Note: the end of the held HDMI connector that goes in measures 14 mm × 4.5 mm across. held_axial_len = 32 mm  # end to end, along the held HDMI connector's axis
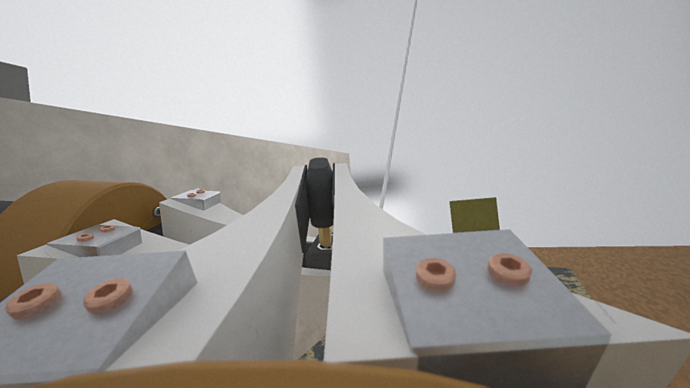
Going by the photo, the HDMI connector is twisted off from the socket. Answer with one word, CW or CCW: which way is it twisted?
CCW

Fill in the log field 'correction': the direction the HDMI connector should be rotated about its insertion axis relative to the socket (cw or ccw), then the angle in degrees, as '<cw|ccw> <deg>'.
cw 9

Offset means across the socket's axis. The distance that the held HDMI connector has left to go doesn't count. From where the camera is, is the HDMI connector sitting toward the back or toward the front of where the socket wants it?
front

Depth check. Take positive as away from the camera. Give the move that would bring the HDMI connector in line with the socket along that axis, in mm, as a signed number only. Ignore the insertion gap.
+2

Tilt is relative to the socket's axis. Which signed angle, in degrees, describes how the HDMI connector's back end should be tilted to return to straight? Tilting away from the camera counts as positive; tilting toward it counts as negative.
+14°
